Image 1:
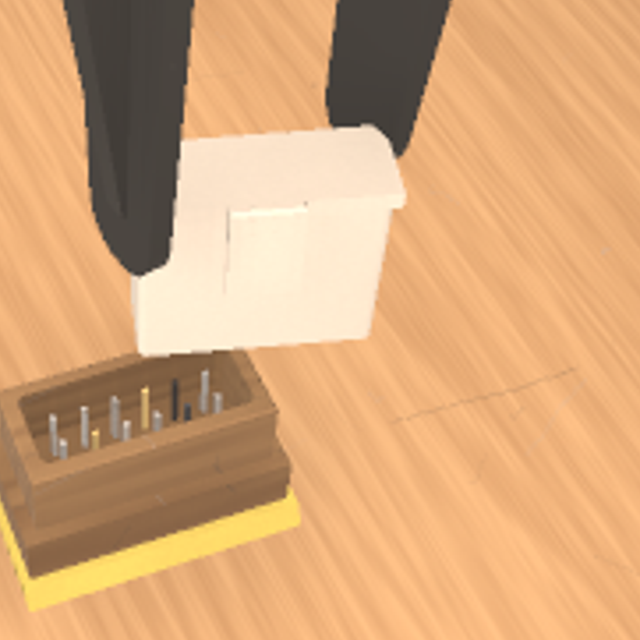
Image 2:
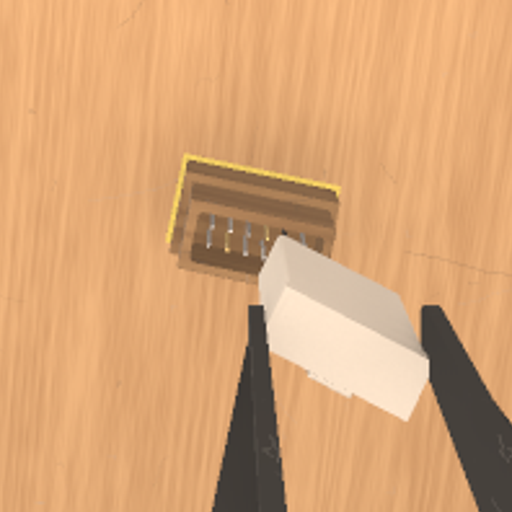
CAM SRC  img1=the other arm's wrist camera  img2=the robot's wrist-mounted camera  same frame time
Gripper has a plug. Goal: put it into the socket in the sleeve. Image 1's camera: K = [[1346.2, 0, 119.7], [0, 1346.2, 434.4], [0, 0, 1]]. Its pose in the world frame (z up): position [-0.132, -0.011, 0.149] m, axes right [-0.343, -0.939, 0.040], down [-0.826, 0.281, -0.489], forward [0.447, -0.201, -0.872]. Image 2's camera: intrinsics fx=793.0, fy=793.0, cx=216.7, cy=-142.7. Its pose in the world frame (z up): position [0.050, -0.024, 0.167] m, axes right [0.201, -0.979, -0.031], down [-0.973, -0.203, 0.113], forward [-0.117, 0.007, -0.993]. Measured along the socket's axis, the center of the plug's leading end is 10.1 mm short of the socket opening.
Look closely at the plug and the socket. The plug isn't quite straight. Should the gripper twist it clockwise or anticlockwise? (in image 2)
anticlockwise
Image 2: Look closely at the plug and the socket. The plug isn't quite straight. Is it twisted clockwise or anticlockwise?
clockwise
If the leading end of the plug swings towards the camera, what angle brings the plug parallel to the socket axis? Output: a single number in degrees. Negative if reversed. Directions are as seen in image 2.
+1
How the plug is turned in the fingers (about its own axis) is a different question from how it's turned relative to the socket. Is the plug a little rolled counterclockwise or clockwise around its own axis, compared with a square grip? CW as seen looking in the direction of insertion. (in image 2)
clockwise
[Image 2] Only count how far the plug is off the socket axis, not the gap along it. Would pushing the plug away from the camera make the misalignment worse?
Yes
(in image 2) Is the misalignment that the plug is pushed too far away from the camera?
Yes
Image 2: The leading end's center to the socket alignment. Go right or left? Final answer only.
left
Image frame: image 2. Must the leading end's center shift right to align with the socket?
no
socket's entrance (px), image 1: (135, 399)
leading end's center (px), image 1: (248, 315)
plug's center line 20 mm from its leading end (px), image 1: (258, 193)
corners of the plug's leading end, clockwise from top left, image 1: (130, 292), (353, 275), (370, 339), (138, 358)
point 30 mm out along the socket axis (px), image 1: (136, 229)
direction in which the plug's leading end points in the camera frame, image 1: [0.02, 0.61, 0.79]
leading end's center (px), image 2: (328, 287)
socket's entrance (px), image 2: (256, 249)
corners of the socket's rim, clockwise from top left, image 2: (198, 211), (325, 237), (315, 288), (188, 261)
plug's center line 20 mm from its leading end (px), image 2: (343, 342)
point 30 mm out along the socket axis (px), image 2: (264, 327)
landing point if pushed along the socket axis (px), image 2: (322, 263)
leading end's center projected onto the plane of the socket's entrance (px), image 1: (243, 368)
